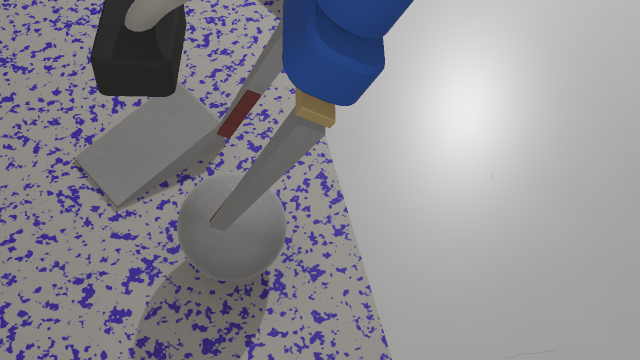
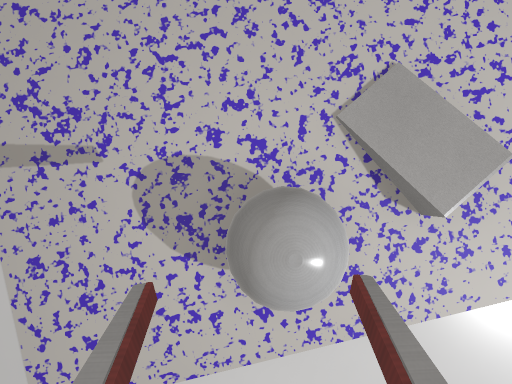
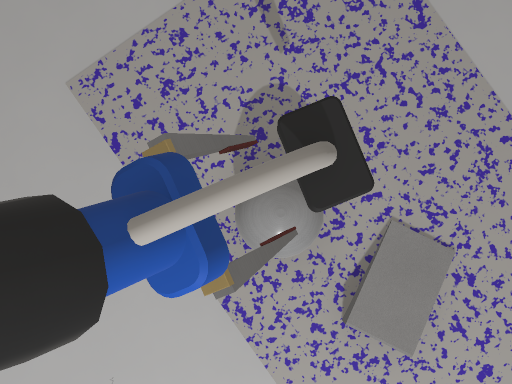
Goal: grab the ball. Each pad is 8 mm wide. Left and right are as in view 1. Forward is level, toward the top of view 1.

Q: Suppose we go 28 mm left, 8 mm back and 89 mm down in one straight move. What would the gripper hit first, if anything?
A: The ball
